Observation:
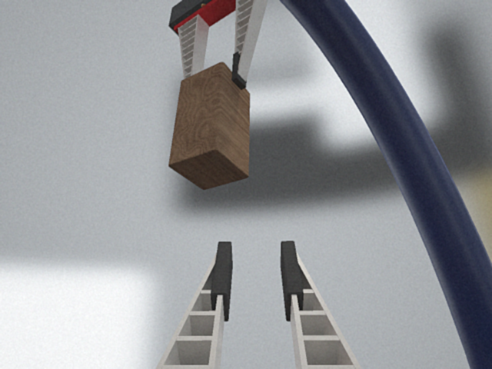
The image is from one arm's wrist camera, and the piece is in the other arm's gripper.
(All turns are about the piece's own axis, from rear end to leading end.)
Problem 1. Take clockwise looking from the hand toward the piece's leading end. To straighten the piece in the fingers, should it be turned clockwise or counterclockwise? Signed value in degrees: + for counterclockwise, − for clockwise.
-4
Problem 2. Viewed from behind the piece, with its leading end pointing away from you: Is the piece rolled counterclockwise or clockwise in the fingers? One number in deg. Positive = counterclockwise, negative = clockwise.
+4
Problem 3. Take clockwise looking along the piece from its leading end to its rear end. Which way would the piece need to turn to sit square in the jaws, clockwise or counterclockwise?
Counterclockwise
